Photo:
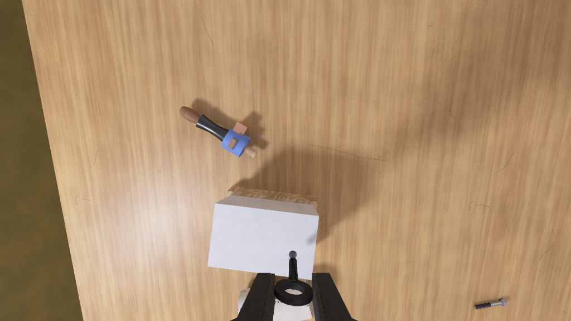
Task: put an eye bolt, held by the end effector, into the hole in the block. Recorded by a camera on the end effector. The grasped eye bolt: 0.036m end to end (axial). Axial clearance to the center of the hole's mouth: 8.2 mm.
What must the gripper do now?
It's lined up and straight, so guide it straight in.
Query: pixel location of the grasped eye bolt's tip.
(292,260)
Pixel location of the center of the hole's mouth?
(292,254)
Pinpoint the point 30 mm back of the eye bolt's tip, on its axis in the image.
(293,293)
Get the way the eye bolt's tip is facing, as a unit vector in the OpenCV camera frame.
[0.02, 0.01, 1.00]
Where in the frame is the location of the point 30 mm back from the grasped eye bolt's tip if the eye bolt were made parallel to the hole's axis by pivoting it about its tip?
(293,293)
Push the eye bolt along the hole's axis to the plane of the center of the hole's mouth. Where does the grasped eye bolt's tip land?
(292,254)
